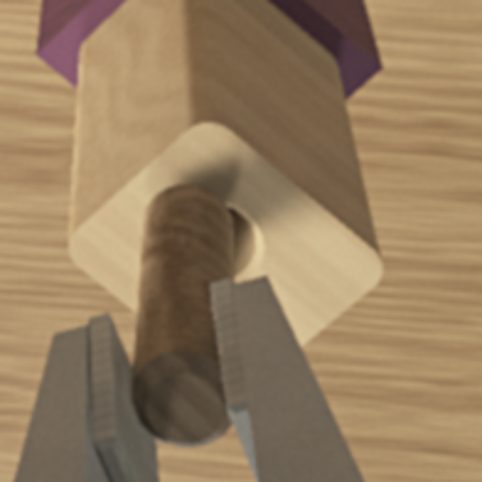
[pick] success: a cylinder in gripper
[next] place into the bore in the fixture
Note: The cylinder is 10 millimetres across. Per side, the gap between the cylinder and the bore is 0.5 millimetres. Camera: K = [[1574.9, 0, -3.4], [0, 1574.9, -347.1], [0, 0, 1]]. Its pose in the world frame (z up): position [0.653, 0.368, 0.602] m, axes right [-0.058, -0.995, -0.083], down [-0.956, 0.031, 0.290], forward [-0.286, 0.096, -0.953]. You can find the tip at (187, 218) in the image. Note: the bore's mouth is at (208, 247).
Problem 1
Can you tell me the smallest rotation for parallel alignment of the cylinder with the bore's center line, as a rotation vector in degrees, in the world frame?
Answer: [2, -7, 0]
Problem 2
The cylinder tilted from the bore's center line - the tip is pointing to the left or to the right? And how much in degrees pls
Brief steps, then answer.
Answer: Tip at (187, 218)
30 mm back along its center line: (185, 385)
If it were straight, that would be at (198, 418)
The difference has a component of 11.1 px to the left
At about 10.6 px/mm, that's 11.1 / 10.6 = 1.0 mm
Its tail end leans asin(1.0 / 30) = 2° that way, so its tip points to the right
So: 2 deg right
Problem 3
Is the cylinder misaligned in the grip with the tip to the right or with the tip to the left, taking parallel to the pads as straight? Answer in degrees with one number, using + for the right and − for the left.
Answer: 2
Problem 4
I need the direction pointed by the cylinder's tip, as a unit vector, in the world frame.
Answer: [-0.12, -0.04, -0.99]
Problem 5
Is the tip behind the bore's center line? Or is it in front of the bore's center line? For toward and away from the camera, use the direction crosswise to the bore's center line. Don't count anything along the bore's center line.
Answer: In front
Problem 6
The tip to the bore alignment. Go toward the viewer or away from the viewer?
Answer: Away
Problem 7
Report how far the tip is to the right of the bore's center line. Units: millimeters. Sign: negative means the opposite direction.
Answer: -2.1
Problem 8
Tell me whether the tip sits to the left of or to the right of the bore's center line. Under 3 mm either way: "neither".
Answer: neither
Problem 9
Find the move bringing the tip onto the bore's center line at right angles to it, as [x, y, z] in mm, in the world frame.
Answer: [-4.3, -2.3, 0.0]
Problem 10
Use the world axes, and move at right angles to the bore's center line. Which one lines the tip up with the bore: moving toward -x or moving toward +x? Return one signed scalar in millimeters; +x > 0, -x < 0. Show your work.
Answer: Move to the right ≈ 2.1 mm, along [0.03, -1.00, 0.00]
Move away from the viewer ≈ 4.3 mm, along [-1.00, -0.03, 0.00]
x: 2.1 × 0.03 + 4.3 × -1.0 = -4.2 mm
So: -4.2
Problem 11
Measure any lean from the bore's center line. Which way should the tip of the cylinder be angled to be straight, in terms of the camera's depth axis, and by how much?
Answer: Toward the camera, 7°
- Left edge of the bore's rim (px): (160, 248)
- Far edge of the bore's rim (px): (210, 287)
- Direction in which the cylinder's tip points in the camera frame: [0.13, -0.18, 0.98]
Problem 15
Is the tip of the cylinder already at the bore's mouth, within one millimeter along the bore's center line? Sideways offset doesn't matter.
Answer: Yes
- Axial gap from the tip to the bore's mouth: 0.6 mm
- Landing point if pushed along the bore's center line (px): (187, 215)
